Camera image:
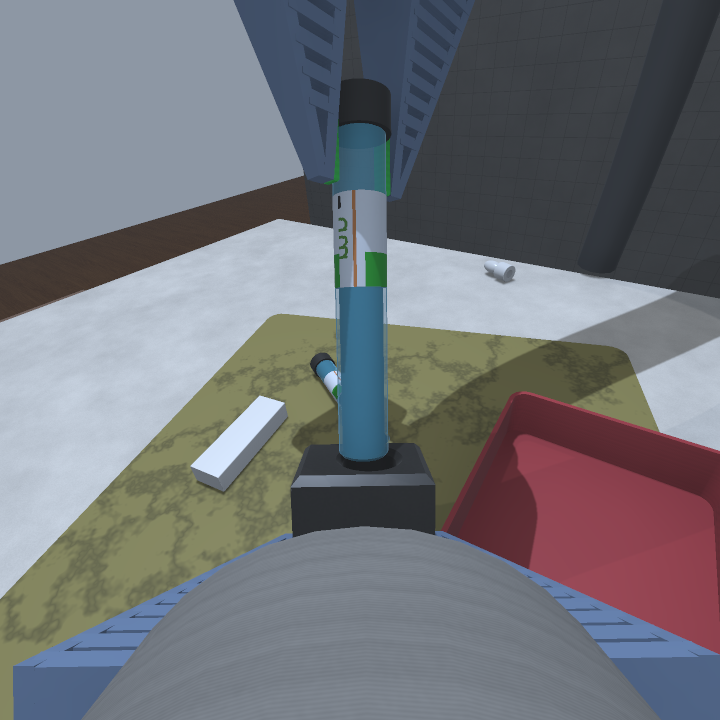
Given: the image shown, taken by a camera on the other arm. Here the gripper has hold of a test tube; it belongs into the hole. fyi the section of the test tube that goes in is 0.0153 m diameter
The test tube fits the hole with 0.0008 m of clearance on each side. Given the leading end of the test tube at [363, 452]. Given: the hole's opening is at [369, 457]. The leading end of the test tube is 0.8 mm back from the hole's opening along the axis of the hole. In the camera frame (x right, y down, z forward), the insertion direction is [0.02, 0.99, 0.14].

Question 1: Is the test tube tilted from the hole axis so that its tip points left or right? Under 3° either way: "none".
none
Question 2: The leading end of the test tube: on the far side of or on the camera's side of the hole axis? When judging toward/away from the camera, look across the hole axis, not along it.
Far side
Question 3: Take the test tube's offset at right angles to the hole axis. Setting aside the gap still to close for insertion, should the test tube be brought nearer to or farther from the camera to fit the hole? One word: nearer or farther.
nearer
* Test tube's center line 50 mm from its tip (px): [361, 289]
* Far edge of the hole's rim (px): [368, 447]
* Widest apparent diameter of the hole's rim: 55 px
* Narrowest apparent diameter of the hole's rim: 21 px
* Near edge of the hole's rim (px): [369, 468]
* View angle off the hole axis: 68°
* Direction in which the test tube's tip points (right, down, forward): [0.02, 0.99, 0.14]
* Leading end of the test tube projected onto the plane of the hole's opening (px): [363, 455]
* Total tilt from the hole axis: 0°
